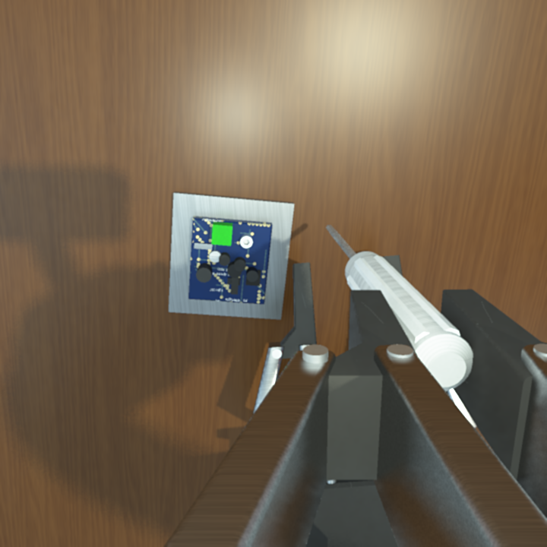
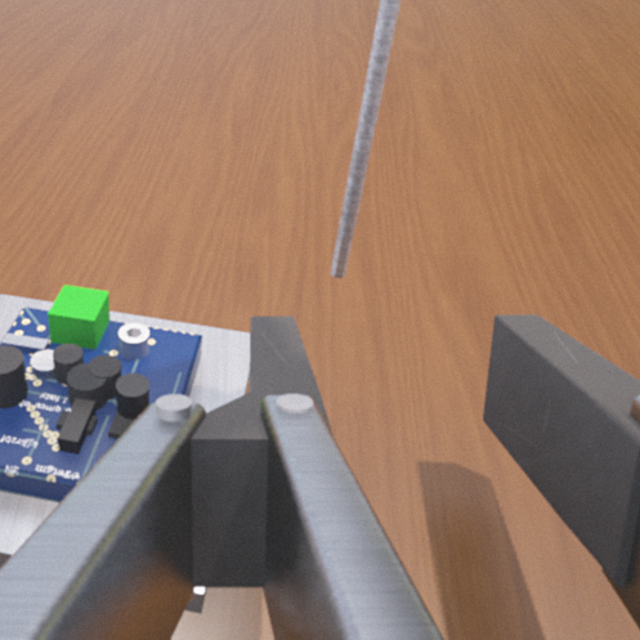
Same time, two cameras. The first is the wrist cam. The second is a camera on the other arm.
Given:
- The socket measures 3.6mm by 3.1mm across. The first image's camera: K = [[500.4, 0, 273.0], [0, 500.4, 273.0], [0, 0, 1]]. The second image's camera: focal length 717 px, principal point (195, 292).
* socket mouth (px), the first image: (246, 242)
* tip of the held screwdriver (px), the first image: (329, 227)
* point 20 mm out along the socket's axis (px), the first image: (247, 252)
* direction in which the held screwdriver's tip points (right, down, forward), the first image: [-0.07, -0.30, 0.95]
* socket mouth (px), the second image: (134, 332)
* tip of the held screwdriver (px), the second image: (337, 274)
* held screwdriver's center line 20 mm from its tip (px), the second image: (354, 187)
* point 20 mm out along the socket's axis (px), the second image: (132, 251)
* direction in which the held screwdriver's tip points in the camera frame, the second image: [-0.04, 0.80, 0.60]
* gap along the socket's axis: 11.9 mm
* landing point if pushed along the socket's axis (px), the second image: (328, 320)
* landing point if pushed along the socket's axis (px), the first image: (324, 222)
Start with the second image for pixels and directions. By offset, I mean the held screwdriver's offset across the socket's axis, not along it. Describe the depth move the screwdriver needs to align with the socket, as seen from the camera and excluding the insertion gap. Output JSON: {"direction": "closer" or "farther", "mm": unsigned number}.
{"direction": "closer", "mm": 9.9}
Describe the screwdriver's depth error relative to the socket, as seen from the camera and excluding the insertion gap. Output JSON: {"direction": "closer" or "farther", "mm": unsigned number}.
{"direction": "farther", "mm": 9.9}
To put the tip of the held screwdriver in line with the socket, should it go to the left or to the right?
left
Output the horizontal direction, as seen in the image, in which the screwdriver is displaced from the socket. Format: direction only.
right
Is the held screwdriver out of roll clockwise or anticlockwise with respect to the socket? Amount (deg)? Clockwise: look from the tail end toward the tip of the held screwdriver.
Unclear from this view: probably between 14 degrees clockwise and 17 degrees anticlockwise. A closer look or another angle would help.
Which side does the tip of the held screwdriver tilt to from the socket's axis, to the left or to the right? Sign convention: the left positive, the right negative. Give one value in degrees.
0
